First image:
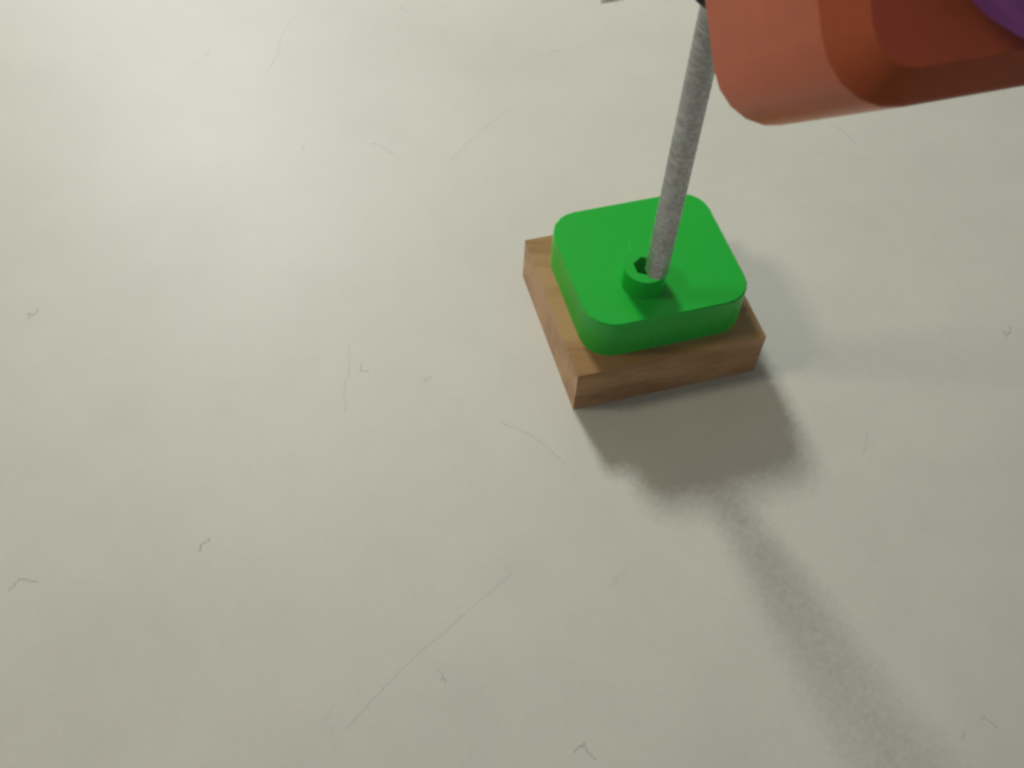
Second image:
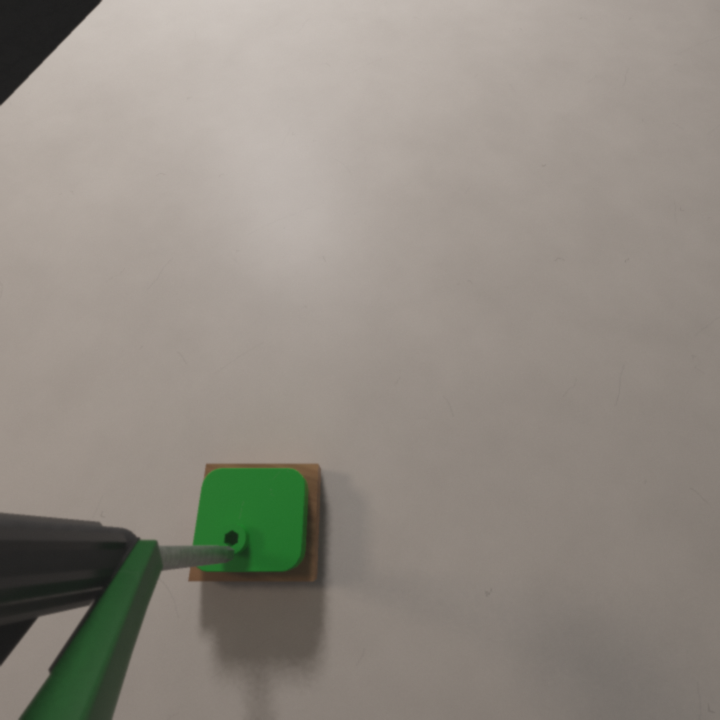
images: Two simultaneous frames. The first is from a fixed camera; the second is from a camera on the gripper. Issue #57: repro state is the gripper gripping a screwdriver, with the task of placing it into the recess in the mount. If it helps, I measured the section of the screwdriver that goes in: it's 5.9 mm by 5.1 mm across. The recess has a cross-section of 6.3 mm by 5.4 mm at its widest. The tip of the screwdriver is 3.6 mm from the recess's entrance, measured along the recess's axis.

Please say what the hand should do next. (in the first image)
Move the screwdriver 3.0 mm to the left and 4.7 mm away from the viewer. Then slide it straight in.
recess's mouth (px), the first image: (645, 265)
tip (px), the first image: (656, 272)
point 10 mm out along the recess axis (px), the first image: (651, 239)
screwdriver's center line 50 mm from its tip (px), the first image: (689, 122)
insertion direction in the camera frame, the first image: [-0.04, 0.57, 0.82]
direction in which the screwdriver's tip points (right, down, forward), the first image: [-0.04, 0.57, 0.82]
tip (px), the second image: (227, 554)
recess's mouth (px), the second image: (231, 538)
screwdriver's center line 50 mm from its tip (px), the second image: (176, 557)
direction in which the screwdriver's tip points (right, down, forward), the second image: [0.00, 0.42, 0.91]
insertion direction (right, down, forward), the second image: [0.00, 0.42, 0.91]
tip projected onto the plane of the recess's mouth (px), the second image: (230, 553)
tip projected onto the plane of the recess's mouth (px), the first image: (654, 281)
